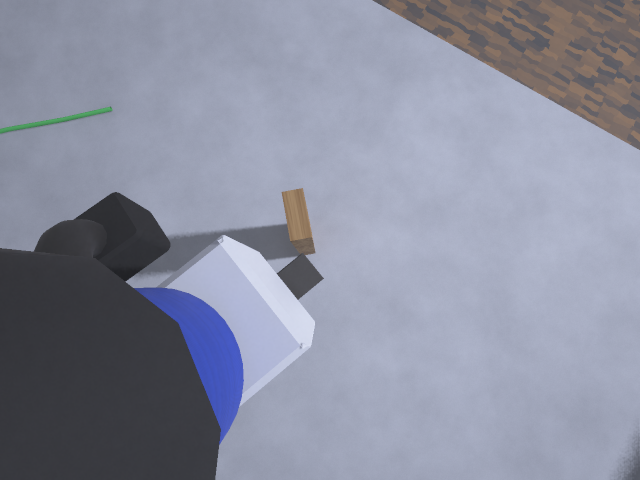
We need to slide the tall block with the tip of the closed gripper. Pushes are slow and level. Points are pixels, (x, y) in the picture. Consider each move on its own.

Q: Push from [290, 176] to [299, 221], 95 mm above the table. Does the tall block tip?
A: Yes.

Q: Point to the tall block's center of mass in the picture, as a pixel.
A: [302, 228]

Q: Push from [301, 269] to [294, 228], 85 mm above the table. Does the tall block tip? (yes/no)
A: yes
